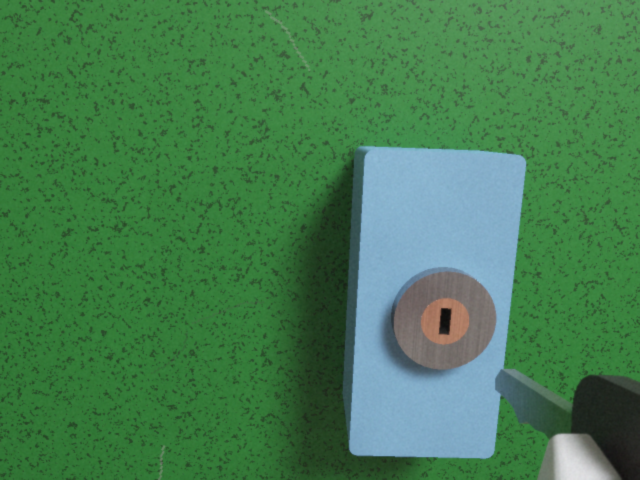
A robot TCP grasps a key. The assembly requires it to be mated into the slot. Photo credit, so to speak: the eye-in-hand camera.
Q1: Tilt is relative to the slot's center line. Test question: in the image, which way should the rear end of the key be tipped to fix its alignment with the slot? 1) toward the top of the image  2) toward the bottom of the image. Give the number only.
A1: 2
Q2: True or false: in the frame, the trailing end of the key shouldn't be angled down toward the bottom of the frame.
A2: False
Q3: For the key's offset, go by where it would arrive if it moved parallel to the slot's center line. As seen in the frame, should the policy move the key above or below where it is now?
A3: Below
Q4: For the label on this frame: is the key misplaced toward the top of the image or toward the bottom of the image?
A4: Top
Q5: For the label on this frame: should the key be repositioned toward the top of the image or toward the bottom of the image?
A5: Bottom
